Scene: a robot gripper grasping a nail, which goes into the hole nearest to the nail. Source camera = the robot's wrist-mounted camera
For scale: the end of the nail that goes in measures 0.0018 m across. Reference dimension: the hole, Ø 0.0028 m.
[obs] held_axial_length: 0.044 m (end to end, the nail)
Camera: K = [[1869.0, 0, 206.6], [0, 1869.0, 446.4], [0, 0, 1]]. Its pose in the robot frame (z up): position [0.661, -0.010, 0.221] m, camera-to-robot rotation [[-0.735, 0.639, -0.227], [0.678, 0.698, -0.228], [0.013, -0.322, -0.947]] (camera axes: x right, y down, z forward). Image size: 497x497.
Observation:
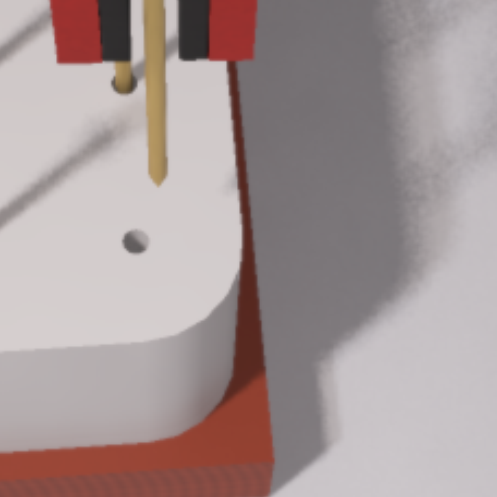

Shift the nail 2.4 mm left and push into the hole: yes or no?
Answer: Yes. It's already straight, so go ahead.
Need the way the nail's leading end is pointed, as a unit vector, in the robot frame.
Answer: [0.00, 0.00, -1.00]
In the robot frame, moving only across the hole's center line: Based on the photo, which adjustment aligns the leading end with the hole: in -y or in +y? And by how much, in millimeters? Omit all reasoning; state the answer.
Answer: -y, 1.6 mm
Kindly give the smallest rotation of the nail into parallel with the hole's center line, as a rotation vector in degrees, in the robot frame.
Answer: [0, 0, 0]
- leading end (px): [158, 186]
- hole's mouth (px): [136, 241]
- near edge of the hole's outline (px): [136, 254]
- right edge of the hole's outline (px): [149, 241]
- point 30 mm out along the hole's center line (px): [127, 95]
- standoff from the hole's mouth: 12.6 mm
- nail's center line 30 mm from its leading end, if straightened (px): [153, 18]
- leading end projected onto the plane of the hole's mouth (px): [159, 241]
